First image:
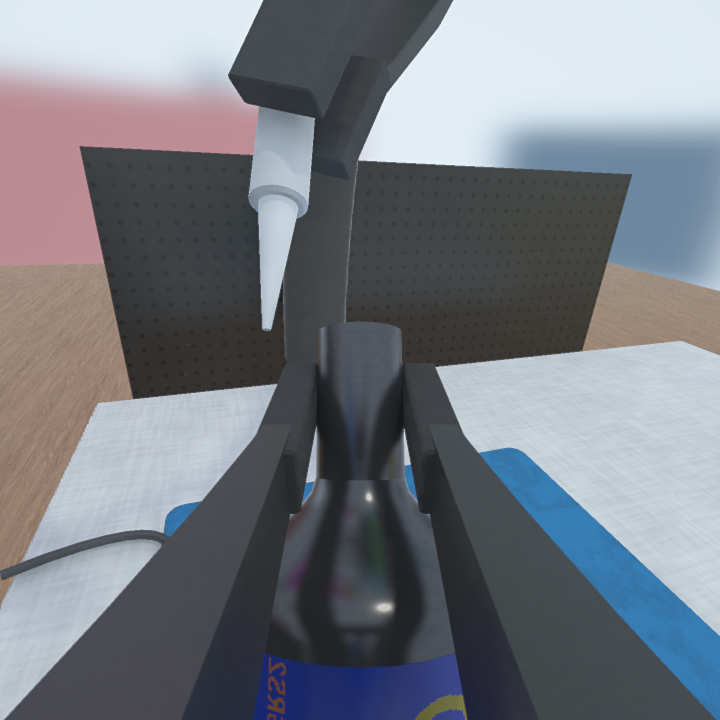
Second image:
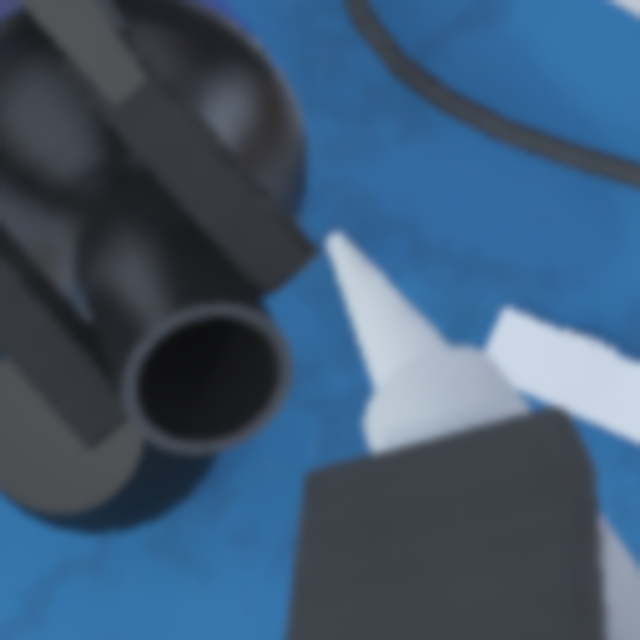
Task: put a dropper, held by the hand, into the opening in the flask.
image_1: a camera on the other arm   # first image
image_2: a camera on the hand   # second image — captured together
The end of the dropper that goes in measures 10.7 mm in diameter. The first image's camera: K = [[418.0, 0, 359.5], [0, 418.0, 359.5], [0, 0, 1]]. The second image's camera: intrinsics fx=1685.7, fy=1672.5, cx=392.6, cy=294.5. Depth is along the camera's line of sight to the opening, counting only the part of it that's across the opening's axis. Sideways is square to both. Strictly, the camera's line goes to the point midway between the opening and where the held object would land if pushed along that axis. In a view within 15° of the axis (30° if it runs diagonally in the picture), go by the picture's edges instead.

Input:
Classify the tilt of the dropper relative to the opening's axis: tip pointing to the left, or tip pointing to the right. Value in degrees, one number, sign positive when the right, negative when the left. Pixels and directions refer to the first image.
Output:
-2.8
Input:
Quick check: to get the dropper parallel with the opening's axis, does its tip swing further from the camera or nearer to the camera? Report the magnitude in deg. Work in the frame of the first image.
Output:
Further, 2.5 degrees
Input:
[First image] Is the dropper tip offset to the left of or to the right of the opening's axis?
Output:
Left
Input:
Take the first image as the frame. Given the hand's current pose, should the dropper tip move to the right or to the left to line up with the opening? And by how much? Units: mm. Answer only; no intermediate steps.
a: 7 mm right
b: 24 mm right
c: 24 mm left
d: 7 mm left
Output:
b
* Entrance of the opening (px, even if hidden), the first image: [359, 333]
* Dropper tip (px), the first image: [266, 329]
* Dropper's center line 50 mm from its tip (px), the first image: [282, 158]
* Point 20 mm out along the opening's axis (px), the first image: [359, 260]
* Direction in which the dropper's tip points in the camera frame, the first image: [-0.04, 0.97, -0.23]
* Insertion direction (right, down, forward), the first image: [0.01, 0.98, -0.19]
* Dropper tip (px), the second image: [336, 241]
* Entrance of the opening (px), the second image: [209, 380]
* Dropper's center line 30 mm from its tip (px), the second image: [419, 378]
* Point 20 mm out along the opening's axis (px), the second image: [251, 468]
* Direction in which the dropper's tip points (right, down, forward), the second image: [-0.32, -0.52, 0.79]
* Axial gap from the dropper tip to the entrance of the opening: 0 mm
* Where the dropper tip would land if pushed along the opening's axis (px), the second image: [335, 240]
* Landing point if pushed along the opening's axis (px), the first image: [266, 330]
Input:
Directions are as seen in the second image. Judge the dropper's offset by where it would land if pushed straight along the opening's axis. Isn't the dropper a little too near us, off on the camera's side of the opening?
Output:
Yes
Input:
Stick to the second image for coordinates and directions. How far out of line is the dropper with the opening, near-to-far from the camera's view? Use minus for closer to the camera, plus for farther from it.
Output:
-9 mm
